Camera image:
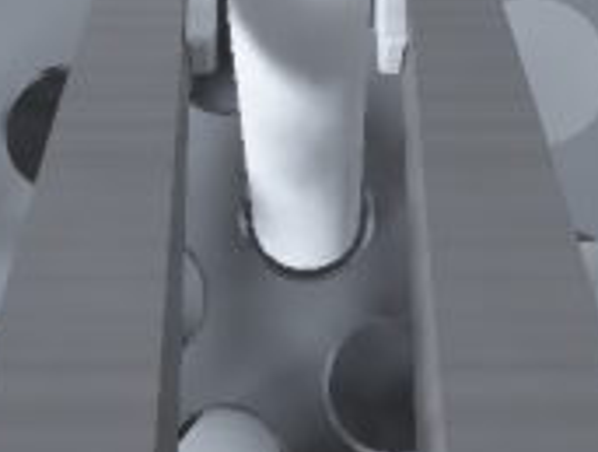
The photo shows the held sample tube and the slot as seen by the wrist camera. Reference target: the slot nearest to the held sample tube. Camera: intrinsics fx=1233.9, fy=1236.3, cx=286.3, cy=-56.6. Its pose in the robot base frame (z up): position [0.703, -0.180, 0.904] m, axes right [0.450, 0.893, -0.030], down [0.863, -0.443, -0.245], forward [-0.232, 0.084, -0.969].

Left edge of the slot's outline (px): x=244, y=212
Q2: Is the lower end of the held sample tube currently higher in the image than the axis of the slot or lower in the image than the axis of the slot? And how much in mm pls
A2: 1.2 mm lower
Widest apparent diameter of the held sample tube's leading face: 94 px
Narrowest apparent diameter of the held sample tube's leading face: 88 px
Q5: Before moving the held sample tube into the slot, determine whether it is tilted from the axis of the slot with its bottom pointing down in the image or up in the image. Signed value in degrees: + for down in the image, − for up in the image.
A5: 22
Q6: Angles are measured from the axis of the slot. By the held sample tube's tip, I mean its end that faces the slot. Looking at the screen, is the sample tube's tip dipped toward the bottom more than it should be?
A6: Yes
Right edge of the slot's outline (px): x=368, y=212
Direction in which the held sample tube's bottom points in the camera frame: [0.03, 0.59, 0.81]
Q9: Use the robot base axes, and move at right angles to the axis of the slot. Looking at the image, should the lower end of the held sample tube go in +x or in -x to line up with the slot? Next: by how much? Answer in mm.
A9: 1.1 mm -x
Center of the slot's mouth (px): x=306, y=212
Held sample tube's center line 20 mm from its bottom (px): x=304, y=152
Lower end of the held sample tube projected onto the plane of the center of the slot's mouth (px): x=306, y=221
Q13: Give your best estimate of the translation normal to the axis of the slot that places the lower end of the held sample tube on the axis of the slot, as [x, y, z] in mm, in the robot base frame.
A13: [-1.1, 0.6, 0.0]
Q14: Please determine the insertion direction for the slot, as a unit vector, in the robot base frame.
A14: [0.00, 0.00, -1.00]
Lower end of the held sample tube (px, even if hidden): x=306, y=220
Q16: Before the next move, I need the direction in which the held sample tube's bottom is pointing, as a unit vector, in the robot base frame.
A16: [0.33, -0.17, -0.93]
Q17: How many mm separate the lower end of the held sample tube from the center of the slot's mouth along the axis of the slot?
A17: Hard to tell when looking along the axis: roughly 0 to 7 mm. A side view would help.
